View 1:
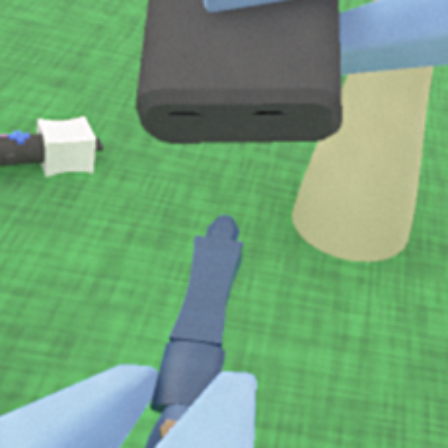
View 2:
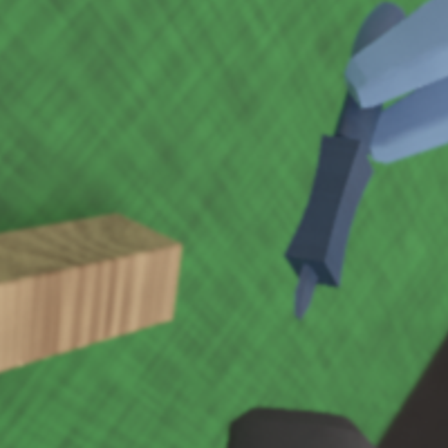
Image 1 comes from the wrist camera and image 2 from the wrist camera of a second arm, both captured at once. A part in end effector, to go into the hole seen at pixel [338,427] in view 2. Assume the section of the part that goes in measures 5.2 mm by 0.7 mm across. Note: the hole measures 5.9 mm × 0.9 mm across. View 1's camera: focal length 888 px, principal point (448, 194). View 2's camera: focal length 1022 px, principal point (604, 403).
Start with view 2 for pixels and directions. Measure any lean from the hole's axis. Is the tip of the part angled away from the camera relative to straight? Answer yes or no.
no
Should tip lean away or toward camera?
away
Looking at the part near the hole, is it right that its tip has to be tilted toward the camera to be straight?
No
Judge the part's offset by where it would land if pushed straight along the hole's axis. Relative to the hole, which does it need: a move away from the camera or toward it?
toward
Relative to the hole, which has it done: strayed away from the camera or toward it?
away
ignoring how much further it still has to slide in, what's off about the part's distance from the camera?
it's too far
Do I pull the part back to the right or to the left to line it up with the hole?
right
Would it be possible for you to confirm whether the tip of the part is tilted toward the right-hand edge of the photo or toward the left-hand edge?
It is tilted toward the left-hand edge.
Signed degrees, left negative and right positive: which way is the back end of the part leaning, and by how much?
+8.1°
